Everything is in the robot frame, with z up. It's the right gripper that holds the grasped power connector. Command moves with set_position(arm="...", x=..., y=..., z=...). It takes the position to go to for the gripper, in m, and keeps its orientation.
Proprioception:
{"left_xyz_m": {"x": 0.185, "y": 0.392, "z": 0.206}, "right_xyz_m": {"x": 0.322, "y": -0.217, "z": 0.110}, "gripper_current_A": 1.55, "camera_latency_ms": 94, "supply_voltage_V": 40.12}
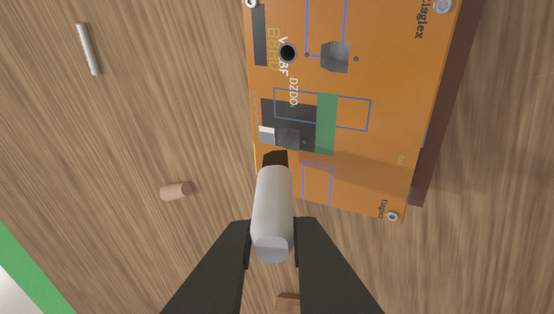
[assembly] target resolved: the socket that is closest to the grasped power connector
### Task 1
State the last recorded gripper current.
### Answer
1.55 A
